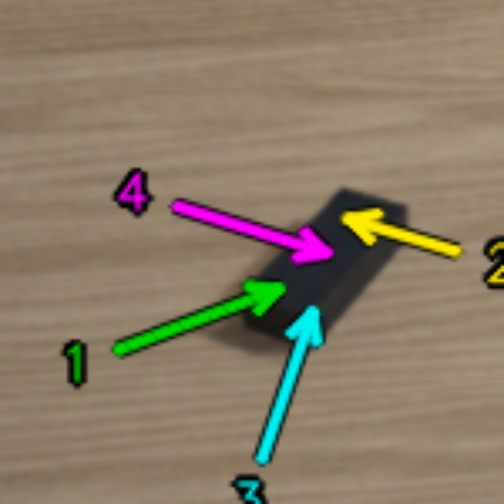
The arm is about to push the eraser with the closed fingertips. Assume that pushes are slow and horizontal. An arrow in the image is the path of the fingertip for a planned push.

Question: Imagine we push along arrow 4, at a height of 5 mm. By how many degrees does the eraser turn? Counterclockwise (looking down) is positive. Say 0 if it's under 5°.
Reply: -28
